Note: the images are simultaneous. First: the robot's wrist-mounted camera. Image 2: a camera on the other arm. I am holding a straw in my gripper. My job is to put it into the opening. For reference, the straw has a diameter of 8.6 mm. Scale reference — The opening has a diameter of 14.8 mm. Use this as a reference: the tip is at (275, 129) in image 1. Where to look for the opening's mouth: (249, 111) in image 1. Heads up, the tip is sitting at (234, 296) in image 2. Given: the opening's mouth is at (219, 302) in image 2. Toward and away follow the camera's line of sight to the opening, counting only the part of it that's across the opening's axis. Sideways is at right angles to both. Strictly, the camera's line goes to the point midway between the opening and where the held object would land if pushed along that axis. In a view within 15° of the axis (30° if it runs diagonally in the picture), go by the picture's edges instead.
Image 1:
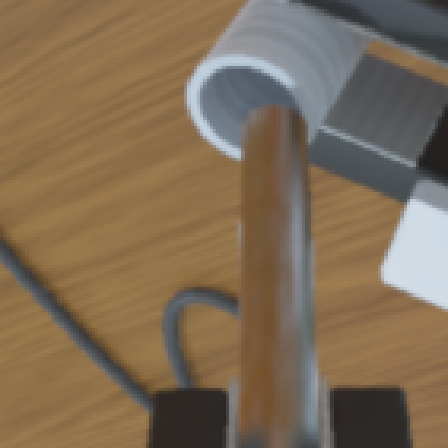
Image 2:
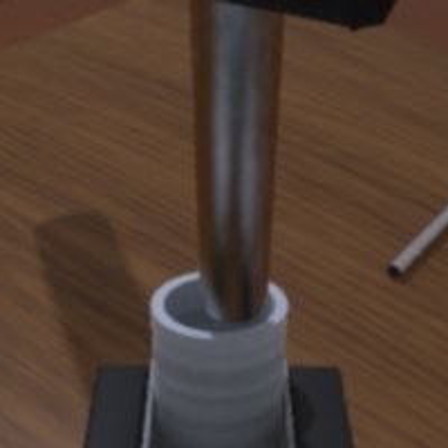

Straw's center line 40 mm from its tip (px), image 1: (278, 370)
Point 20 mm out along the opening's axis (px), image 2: (220, 162)
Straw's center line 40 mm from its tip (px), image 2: (236, 37)
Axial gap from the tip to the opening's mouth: 4 mm
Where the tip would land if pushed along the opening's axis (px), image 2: (233, 321)
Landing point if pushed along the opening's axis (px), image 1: (285, 113)
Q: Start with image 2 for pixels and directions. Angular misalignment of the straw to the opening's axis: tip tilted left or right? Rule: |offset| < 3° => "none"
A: none
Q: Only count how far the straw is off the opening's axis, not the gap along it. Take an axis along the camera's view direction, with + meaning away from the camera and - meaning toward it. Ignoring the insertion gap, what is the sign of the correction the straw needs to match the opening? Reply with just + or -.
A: +
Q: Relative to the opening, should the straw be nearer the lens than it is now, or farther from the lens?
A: Farther
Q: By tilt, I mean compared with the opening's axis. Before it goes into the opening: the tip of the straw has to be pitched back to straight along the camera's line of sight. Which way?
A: Toward the lens
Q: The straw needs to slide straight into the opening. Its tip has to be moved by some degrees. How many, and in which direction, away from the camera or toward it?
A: 22 degrees, toward the camera.
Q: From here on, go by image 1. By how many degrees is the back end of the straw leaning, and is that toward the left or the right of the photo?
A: 21°, toward the right.
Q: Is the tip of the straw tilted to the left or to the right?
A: The tip is tilted to the left.
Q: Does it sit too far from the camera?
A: No.
